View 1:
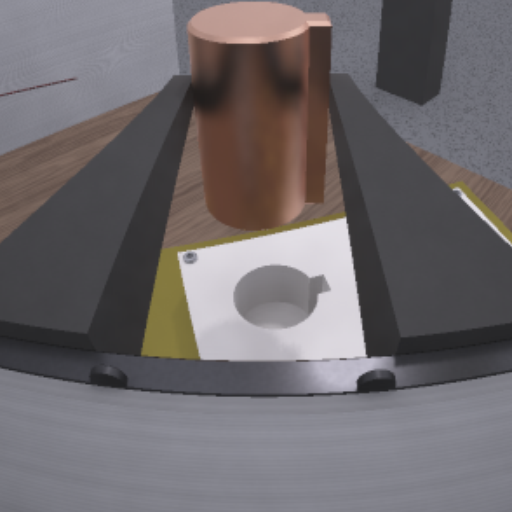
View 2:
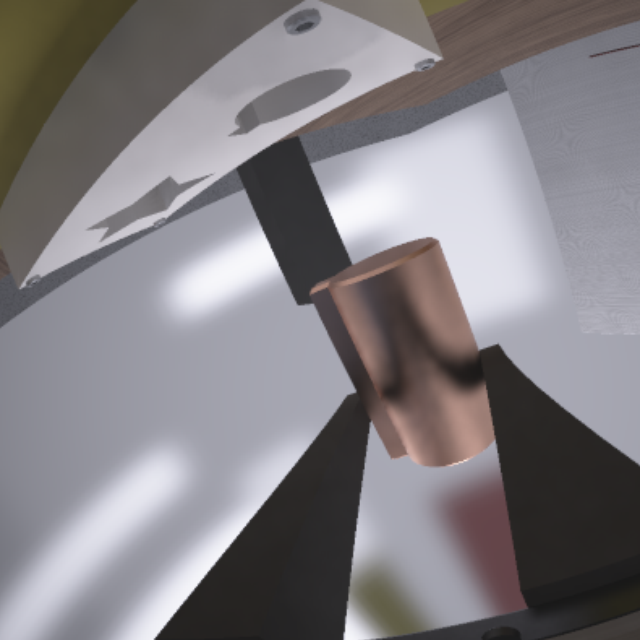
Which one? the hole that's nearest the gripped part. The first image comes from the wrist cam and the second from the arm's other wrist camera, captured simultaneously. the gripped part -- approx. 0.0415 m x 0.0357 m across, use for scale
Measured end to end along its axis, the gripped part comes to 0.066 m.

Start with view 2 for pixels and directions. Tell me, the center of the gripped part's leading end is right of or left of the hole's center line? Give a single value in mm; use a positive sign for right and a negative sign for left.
+6
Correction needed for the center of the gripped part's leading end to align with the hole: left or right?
Left
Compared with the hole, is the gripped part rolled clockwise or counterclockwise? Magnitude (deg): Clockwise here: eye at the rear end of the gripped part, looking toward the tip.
17° clockwise
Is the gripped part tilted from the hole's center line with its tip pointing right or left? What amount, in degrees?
0°
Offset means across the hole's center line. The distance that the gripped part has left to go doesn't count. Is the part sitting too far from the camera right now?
No
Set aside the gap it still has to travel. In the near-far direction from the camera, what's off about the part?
It's too near the camera.
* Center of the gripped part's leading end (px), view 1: (255, 198)
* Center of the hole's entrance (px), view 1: (275, 295)
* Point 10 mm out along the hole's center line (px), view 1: (275, 280)
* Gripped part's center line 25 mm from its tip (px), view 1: (253, 139)
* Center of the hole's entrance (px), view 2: (293, 98)
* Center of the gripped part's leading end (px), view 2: (381, 258)
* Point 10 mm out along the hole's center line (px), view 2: (304, 127)
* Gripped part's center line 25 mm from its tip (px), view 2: (411, 331)
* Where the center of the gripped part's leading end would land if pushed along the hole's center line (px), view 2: (311, 88)
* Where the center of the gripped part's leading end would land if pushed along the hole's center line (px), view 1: (261, 297)
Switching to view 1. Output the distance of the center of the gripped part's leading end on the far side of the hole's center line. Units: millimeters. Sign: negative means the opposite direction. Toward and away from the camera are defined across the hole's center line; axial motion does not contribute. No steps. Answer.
-1
